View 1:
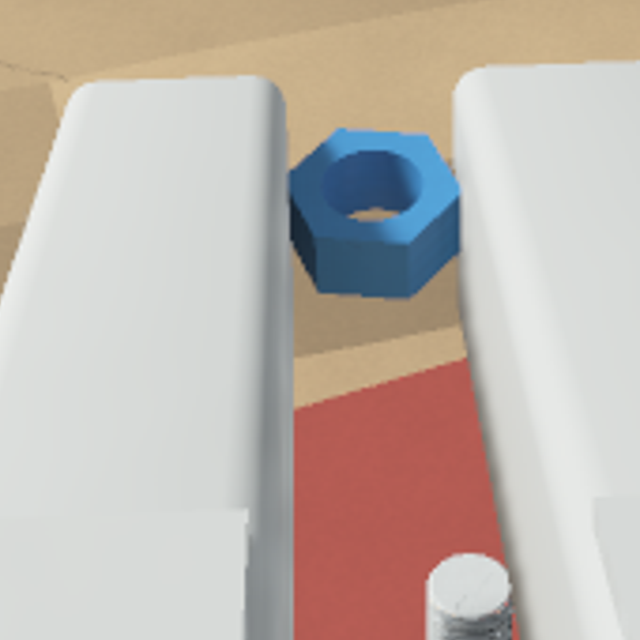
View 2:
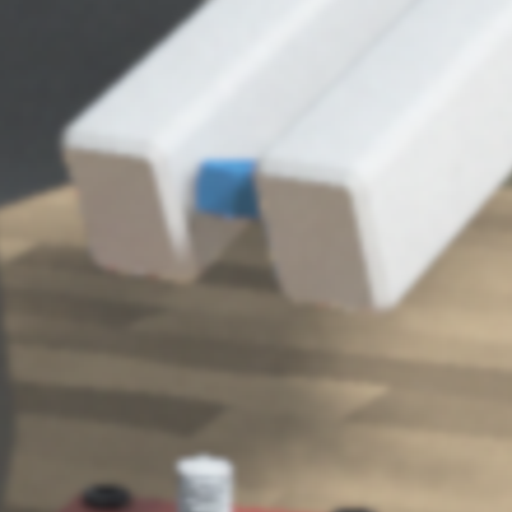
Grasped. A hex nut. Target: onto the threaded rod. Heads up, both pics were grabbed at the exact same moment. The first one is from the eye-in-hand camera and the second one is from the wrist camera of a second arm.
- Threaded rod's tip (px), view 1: (470, 584)
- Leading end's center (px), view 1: (374, 244)
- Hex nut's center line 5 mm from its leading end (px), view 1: (372, 185)
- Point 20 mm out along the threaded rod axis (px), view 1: (474, 380)
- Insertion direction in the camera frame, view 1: [0.03, 0.74, 0.67]
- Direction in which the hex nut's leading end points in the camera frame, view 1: [0.05, 0.72, 0.70]
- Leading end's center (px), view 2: (245, 212)
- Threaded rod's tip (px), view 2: (204, 465)
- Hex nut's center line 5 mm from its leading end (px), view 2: (248, 165)
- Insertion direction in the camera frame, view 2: [-0.05, 0.98, 0.21]
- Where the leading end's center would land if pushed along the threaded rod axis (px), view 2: (236, 480)
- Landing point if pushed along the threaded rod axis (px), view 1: (380, 554)
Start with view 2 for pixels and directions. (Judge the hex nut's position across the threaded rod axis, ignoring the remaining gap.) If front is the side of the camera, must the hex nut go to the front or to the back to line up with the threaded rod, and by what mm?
To the back, 5.8 mm.
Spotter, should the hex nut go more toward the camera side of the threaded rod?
No
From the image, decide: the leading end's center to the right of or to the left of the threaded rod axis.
Right
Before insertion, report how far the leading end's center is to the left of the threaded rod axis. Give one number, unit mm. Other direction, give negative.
-3.4
